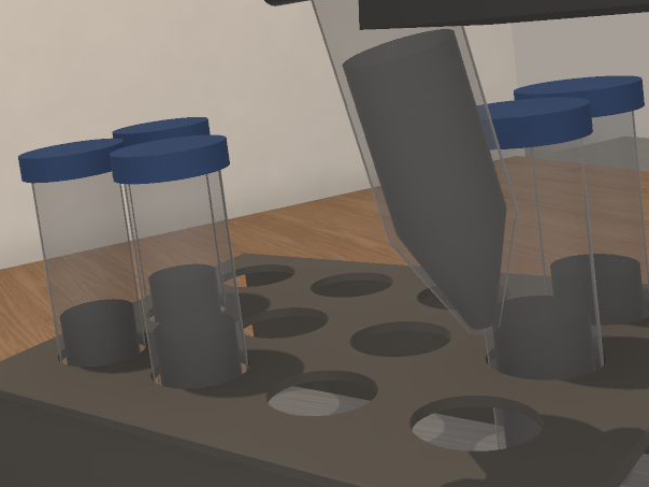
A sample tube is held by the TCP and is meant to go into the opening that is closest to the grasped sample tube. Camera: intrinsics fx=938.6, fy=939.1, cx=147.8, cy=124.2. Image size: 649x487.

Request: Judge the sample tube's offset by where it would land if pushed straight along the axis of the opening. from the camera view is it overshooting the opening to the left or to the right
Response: to the right
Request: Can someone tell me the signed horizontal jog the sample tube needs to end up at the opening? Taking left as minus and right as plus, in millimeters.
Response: -3 mm
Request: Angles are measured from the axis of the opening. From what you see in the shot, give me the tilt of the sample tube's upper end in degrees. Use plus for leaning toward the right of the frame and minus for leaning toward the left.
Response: -10°
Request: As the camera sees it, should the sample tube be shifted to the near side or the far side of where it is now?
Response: the far side
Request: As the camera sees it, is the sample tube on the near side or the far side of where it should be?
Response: the near side
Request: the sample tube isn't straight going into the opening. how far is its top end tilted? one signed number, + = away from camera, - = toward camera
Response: -7°
